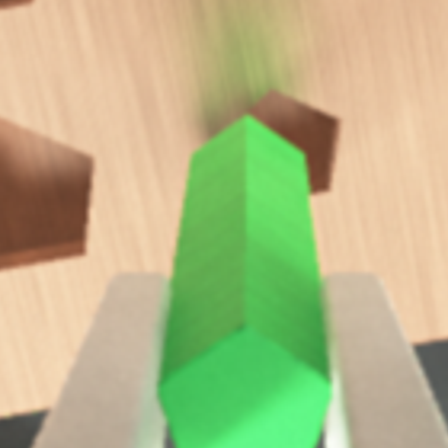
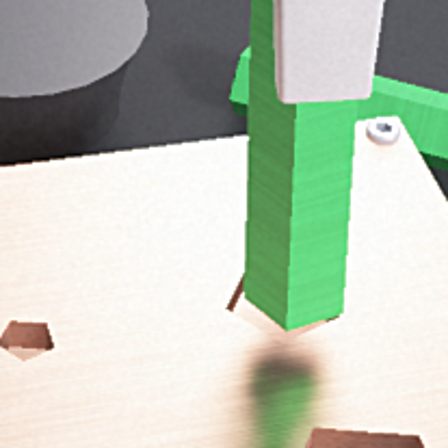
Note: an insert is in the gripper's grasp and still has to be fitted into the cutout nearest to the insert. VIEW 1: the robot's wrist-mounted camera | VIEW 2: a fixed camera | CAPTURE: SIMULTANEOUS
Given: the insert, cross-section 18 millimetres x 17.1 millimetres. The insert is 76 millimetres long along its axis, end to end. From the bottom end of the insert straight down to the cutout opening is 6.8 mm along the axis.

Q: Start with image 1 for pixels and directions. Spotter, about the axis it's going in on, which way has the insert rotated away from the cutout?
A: Clockwise
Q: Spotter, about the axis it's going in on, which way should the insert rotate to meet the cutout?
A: Counterclockwise
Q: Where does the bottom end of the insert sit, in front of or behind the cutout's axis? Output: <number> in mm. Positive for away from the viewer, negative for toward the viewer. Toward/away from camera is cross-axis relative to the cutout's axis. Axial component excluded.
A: 0.6
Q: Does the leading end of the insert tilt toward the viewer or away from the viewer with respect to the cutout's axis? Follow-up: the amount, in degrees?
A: away, 4°
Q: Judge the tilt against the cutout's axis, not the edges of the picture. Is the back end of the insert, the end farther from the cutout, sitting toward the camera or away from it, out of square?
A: Toward the camera
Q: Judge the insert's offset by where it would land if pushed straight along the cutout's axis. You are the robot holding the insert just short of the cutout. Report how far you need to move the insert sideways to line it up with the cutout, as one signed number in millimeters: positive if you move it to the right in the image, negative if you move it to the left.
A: +6.1 mm
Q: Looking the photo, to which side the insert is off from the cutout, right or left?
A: Left
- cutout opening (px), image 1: (283, 149)
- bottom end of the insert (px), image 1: (246, 171)
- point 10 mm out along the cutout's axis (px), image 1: (285, 172)
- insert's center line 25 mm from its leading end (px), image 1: (246, 226)
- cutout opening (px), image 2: (282, 300)
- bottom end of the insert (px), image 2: (296, 295)
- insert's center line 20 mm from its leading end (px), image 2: (300, 211)
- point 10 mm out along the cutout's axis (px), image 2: (288, 258)
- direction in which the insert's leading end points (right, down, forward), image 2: [-0.02, 0.80, 0.61]
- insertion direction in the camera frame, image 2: [-0.09, 0.81, 0.59]
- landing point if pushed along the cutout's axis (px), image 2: (292, 323)
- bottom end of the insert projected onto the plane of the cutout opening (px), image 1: (246, 155)
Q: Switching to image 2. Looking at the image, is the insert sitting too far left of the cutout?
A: No
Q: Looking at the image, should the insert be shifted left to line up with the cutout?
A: Yes
